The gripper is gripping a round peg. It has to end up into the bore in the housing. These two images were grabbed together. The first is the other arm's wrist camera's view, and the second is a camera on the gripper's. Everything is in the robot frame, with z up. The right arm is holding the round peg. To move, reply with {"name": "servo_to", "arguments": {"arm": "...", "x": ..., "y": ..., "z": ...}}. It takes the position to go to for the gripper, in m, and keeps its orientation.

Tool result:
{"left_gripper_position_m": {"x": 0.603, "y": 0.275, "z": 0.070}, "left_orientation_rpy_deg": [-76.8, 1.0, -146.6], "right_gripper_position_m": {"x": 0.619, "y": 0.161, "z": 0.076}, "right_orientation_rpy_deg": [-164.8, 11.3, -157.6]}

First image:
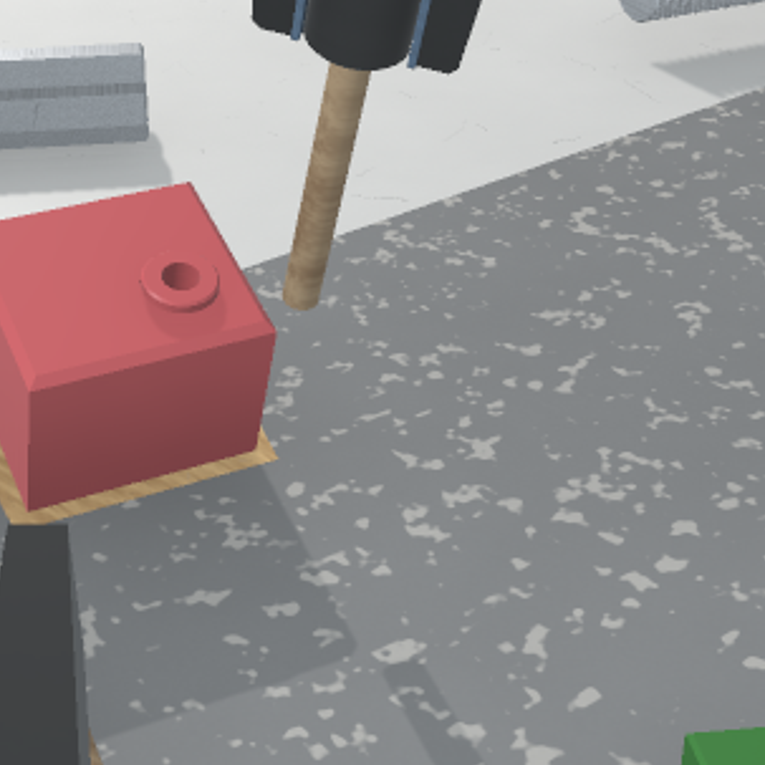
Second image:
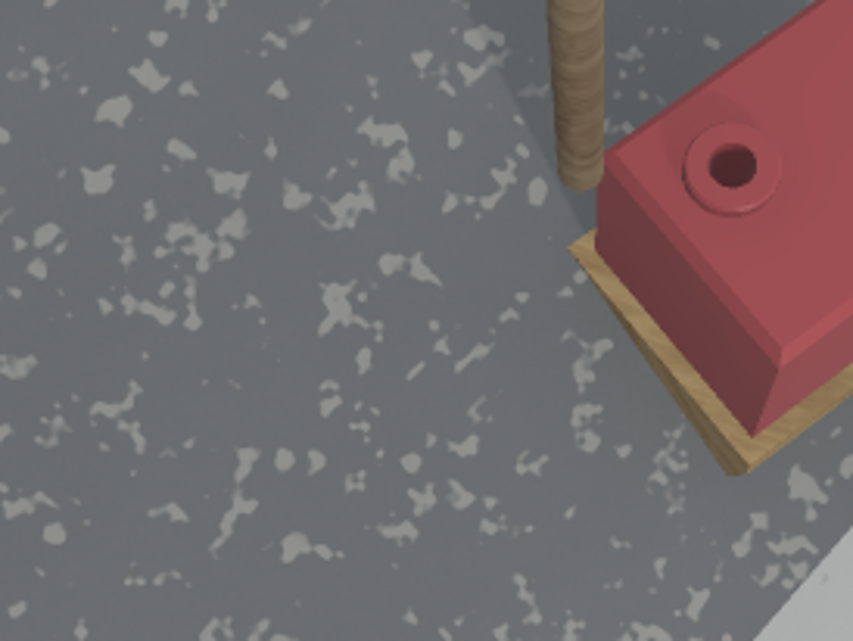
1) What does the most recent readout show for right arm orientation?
[-164.8, 11.3, -157.6]

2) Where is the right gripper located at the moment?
{"x": 0.619, "y": 0.161, "z": 0.076}

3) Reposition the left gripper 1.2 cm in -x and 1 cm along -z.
{"name": "servo_to", "arguments": {"arm": "left", "x": 0.591, "y": 0.275, "z": 0.060}}
